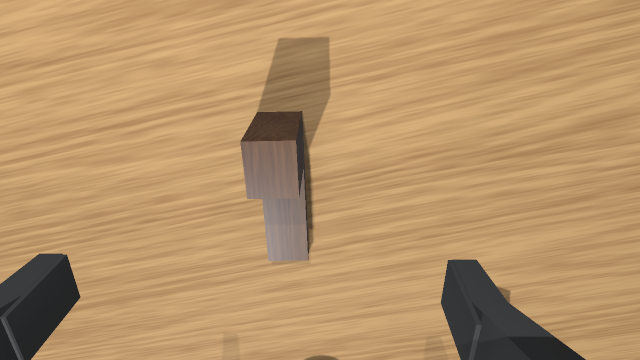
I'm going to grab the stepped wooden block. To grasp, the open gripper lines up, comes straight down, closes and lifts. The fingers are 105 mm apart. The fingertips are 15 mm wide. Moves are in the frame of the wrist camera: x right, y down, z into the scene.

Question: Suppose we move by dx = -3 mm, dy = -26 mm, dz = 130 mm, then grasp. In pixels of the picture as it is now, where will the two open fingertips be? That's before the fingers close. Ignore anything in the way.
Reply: (198, 182) and (373, 184)

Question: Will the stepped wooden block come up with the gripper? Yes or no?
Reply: Yes
